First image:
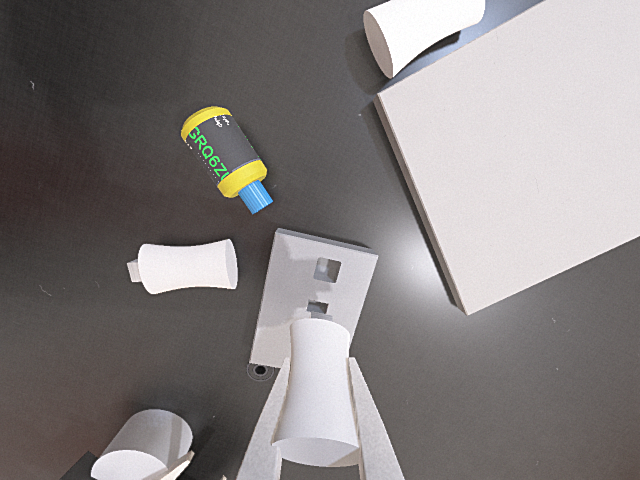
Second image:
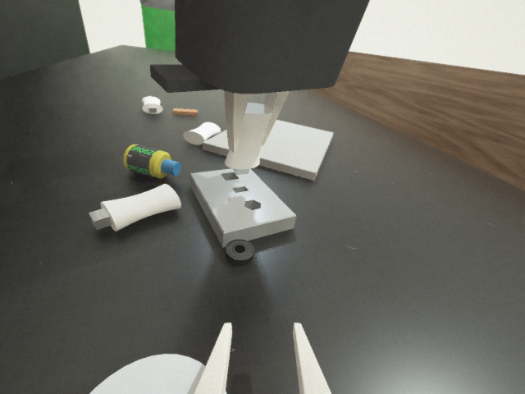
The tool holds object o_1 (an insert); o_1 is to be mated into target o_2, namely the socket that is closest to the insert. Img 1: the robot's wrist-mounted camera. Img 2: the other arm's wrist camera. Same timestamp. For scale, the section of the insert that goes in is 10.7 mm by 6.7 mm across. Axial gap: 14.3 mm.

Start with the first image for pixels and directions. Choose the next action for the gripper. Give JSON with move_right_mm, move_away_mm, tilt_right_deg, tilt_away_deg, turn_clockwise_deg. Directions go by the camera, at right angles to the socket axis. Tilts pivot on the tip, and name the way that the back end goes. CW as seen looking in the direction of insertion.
{"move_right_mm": -1.0, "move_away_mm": 2.6, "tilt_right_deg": 3, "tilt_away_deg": -11, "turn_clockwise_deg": -1}
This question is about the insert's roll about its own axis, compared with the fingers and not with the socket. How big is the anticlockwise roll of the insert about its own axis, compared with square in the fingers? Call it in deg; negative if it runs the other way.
-15
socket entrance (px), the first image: x=317, y=307
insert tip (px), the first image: x=319, y=318
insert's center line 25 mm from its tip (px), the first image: x=319, y=365
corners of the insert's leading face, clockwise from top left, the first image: x=311, y=311, x=331, y=315, x=328, y=324, x=308, y=320
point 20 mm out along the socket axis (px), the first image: x=318, y=330
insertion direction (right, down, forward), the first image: [-0.04, -0.24, 0.97]
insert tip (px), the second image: x=240, y=171
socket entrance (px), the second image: x=240, y=189
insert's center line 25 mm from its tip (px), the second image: x=246, y=144
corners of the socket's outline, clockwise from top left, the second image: x=232, y=188, x=244, y=186, x=248, y=190, x=235, y=192
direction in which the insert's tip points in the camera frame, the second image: [-0.23, 0.71, 0.66]
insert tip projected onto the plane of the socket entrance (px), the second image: x=239, y=187
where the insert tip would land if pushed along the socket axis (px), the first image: x=318, y=303
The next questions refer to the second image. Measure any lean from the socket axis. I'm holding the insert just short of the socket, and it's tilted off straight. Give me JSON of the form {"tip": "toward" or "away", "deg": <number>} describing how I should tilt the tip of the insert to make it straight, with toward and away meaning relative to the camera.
{"tip": "toward", "deg": 10}
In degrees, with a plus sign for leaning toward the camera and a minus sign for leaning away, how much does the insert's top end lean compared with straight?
+10°
